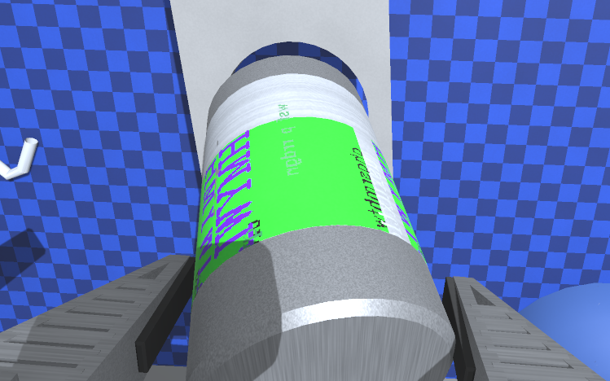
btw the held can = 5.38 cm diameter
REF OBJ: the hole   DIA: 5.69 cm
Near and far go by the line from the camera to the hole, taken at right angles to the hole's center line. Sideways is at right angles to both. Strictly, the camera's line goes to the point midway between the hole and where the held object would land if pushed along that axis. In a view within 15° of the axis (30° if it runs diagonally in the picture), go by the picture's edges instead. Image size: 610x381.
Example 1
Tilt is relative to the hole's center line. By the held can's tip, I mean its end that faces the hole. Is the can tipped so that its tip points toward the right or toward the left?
Its tip points toward the left.

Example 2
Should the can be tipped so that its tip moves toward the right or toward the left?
Its tip should move toward the right.

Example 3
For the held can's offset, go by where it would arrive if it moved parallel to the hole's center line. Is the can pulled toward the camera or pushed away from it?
pulled

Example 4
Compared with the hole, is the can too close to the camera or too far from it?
Too close

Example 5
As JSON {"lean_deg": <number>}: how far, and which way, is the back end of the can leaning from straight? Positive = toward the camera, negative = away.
{"lean_deg": -8}

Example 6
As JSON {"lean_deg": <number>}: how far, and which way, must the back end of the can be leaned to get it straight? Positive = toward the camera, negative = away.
{"lean_deg": 8}
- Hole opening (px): (295, 115)
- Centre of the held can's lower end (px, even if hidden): (287, 122)
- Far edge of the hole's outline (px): (263, 172)
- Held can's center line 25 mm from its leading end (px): (294, 167)
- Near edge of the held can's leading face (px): (322, 65)
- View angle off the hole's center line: 20°
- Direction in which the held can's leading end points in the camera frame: [-0.21, -0.59, 0.78]
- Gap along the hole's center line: 16.2 mm
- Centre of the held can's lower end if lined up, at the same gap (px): (287, 129)
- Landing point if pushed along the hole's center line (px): (295, 108)
